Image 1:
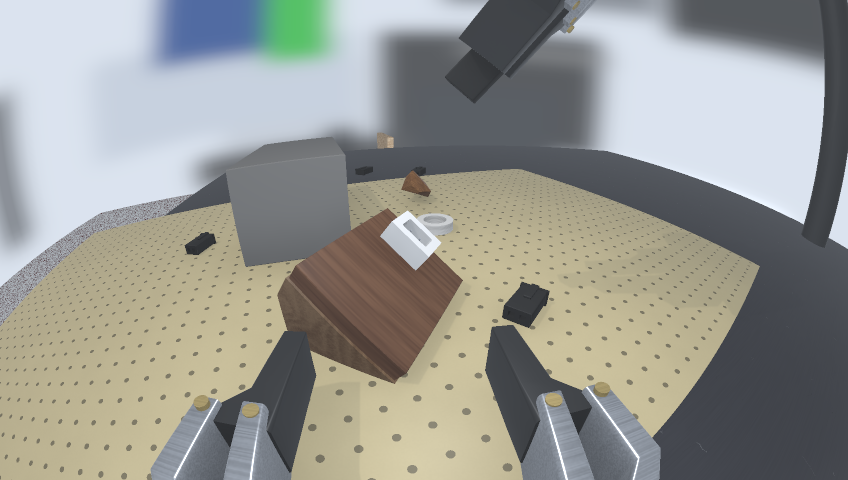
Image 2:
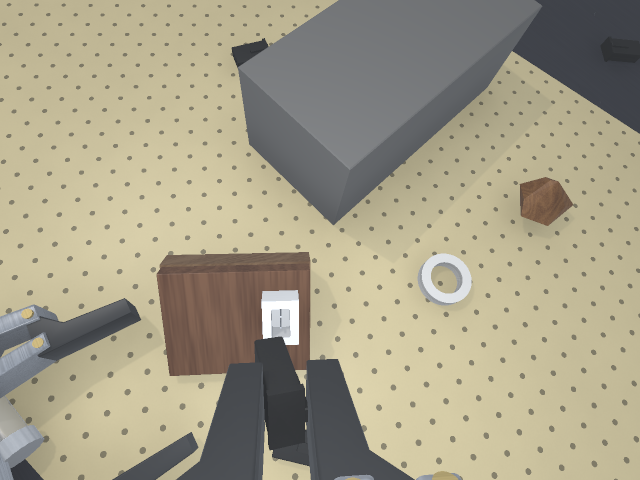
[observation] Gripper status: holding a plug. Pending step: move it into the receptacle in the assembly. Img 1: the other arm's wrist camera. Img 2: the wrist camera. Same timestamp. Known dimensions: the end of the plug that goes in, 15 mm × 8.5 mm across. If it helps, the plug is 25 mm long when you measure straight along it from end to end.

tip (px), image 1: (459, 90)
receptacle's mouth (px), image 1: (417, 232)
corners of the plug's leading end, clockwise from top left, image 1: (443, 76), (472, 100), (474, 104), (448, 81)
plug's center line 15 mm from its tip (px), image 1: (484, 64)
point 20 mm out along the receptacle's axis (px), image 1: (443, 204)
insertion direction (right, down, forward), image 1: [-0.58, 0.62, 0.54]
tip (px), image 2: (269, 359)
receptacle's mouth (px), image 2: (280, 323)
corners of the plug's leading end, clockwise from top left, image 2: (253, 339), (282, 335), (283, 377), (255, 382)
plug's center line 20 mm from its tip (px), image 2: (283, 406)
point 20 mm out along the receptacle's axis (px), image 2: (280, 348)
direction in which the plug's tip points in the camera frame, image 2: [-0.28, -0.33, 0.90]
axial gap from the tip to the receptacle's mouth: 63.7 mm
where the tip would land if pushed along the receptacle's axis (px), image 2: (272, 273)
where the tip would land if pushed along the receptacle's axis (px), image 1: (377, 198)
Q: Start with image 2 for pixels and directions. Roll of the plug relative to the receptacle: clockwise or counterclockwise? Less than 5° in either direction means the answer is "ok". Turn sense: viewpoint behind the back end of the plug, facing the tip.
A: ok
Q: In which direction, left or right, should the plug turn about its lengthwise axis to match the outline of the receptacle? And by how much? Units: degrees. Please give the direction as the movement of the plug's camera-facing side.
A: 0°
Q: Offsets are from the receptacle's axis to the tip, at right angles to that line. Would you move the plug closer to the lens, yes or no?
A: No
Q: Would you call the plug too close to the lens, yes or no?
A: Yes
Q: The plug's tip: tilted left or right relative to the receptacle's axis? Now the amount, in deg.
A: left, 11°
